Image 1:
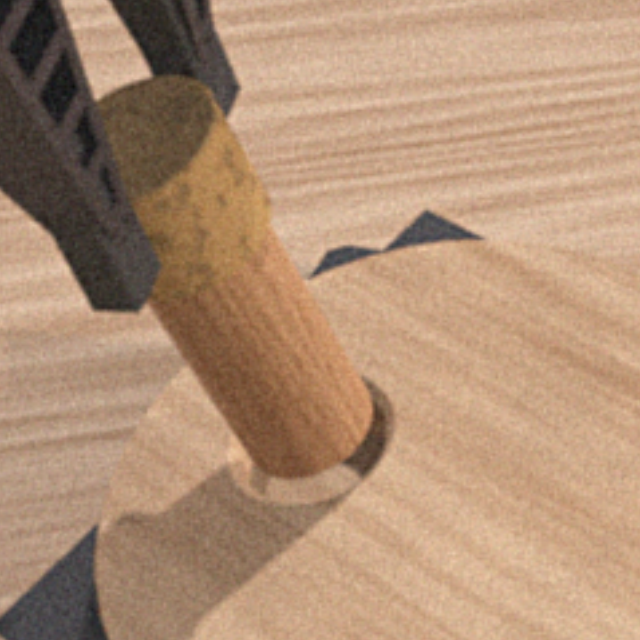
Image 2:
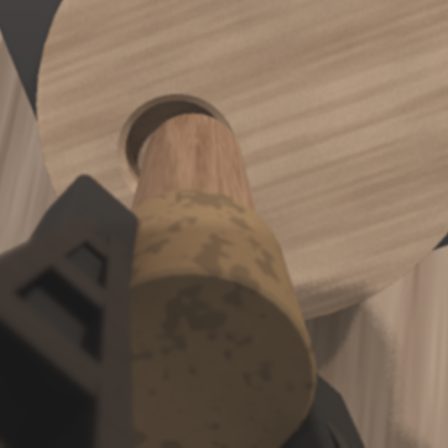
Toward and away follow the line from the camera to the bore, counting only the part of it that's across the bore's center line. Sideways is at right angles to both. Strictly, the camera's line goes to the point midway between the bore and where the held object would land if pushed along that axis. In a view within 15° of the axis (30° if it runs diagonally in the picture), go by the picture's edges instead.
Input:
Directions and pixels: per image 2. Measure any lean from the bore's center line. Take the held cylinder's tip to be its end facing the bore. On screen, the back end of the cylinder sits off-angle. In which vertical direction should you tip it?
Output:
Up
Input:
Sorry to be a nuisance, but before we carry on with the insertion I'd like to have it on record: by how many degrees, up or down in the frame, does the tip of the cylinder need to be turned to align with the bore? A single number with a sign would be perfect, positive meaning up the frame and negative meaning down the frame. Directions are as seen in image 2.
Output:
-5°
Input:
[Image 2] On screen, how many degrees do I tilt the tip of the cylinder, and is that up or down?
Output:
5°, down
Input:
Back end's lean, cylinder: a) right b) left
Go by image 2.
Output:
b
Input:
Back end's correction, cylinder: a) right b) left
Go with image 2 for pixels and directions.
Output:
a
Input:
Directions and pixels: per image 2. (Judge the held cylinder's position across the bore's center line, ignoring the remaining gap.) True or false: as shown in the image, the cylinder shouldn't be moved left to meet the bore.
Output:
False
